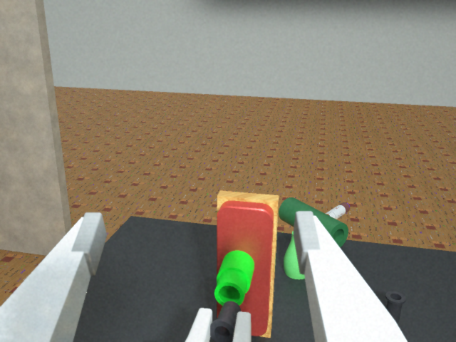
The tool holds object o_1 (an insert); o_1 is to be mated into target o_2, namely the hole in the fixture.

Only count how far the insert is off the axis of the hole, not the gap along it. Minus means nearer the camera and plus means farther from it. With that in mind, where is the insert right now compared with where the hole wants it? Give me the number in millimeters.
-2 mm
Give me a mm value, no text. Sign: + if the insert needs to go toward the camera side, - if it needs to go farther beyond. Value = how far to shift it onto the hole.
-2
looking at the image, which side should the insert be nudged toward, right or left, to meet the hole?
left
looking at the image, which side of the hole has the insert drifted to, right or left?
right
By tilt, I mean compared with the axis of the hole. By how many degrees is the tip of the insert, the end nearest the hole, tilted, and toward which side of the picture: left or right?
3.9° to the right
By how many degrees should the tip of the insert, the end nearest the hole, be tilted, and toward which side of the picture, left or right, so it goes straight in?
3.9° to the left
